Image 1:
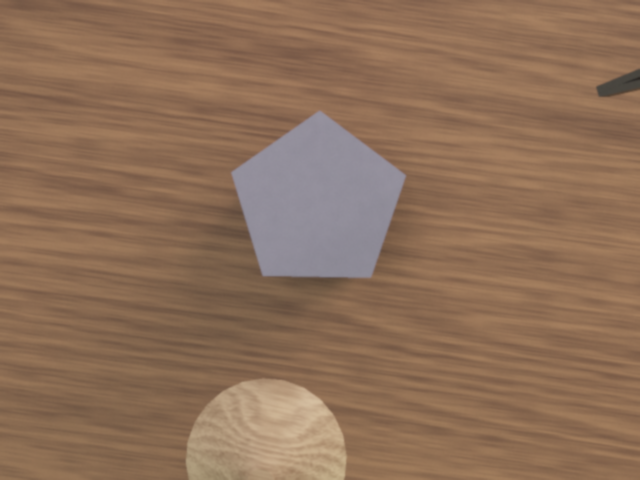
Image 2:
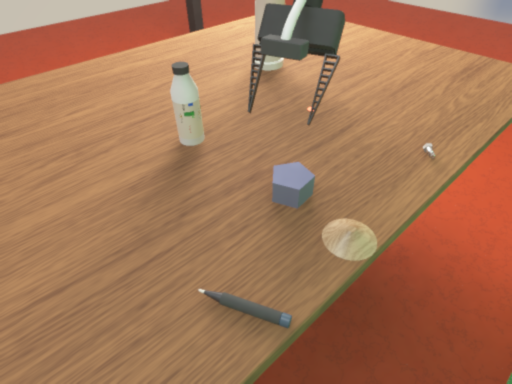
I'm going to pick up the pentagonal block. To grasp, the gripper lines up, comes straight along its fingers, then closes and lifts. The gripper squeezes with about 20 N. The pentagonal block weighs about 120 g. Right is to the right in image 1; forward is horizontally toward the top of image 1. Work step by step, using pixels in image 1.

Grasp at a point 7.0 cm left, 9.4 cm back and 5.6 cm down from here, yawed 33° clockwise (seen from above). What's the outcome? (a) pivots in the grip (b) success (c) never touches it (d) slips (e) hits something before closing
Open fingertips: [293, 344] and [364, 111]
Their height above the table: 2.2 cm
Way in: clear.
The fingers overlap it by 2.8 cm from their tips.
Width at the pads: 5.9 cm
Once gripped, the pads press on it about 20° from head-on.
Weight: about 120 g
Center of mass: [318, 206]
The pads can hold that.
Answer: b
